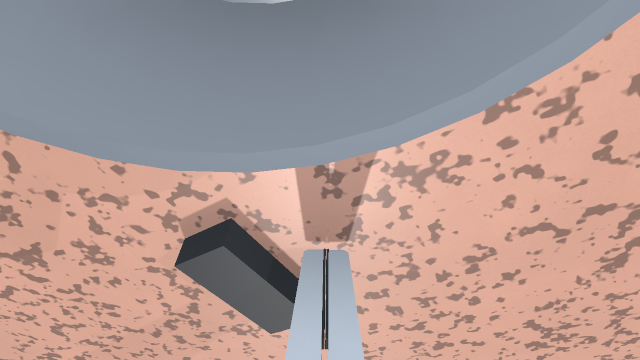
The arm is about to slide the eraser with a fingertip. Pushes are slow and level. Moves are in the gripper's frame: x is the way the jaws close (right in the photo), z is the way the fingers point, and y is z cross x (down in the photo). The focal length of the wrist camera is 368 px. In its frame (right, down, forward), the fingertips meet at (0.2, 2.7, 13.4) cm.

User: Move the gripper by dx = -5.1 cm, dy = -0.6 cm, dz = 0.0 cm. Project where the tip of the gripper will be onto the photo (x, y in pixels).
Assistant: (184, 242)

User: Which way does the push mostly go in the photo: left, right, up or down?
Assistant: left

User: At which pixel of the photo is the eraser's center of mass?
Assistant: (253, 282)

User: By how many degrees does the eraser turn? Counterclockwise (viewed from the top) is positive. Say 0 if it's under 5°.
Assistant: 33

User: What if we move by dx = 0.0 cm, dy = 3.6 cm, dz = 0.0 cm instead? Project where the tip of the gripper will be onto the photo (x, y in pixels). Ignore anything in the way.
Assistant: (325, 306)
